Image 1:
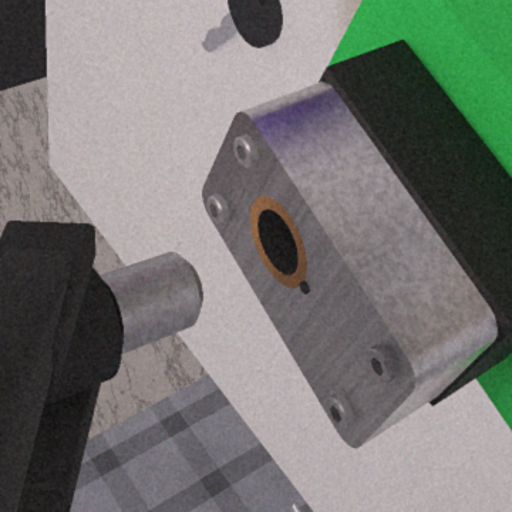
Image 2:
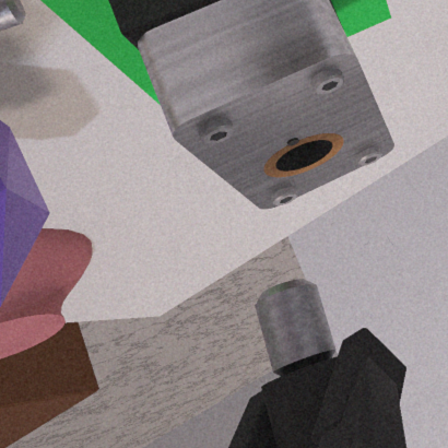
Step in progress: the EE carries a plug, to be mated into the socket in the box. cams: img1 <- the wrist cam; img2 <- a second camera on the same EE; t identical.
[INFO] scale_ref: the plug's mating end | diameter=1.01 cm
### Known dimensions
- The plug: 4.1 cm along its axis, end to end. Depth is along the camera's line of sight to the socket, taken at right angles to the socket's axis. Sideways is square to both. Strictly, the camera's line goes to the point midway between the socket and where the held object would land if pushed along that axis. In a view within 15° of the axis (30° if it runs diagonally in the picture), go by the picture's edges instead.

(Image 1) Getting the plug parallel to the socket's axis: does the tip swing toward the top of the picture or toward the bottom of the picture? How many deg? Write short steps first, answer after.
Tip at (188,285)
10 mm back along its center line: (121,310)
If it were straight, that would be at (121,317)
The difference has a component of 6.5 px toward the top of the picture
At about 8.08 px/mm, that's 6.5 / 8.08 = 0.8 mm
Its back end leans asin(0.8 / 10) = 5° that way, so its tip points toward the bottom of the picture
Final answer: 5° up
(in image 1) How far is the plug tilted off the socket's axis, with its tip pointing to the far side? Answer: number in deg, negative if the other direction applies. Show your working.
Tip at (188,285)
10 mm back along its center line: (121,310)
If it were straight, that would be at (121,317)
The difference has a component of 2.5 px to the near side
At about 2.69 px/mm, that's 2.5 / 2.69 = 0.9 mm
Its back end leans asin(0.9 / 10) = 5° that way, so its tip points to the far side
Final answer: 5
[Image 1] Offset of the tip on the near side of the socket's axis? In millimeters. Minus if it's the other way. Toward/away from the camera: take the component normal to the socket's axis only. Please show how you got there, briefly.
Image 1: tip at (188,285), socket at (277,242)
Image 2: tip at (283,286), socket at (304,155)
Let g be the gap along the axis, d the offset away from image 1's camera, and s the offset downward in image 1
s ≈ 0.2 mm
In image 1 it looks 13.1 mm out along the axis: 0.88 g + 0.47 d = 13.1
In image 2 it looks -11.4 mm across the axis (right is positive): 0.98 d + 0.22 s = -11.4
Solving: g = 21.1 mm, d = -11.7 mm
Final answer: 11.7
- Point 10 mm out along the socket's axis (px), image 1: (223,267)
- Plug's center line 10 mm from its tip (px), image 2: (300,345)
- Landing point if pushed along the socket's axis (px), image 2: (238,176)
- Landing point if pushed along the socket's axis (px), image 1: (313,227)
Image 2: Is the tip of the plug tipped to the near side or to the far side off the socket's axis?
Near side
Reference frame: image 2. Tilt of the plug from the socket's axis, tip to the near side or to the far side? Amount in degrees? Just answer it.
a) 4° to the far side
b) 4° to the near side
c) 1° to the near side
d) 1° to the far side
b
